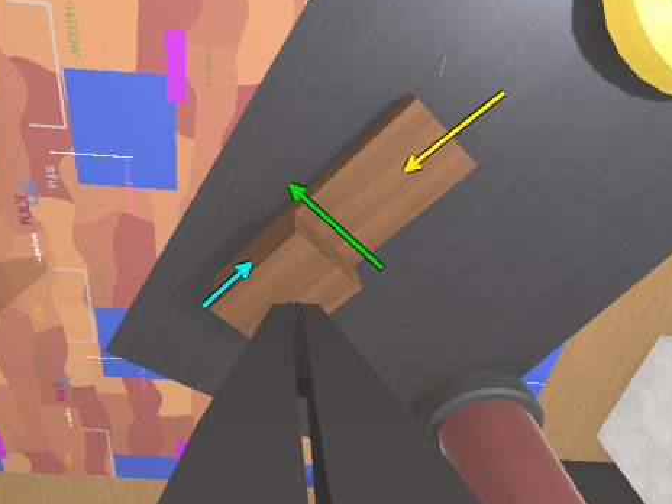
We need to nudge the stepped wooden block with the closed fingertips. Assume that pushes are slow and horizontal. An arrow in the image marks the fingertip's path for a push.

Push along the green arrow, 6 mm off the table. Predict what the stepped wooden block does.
It slides, and turns counterclockwise by about 50° (seen from above).
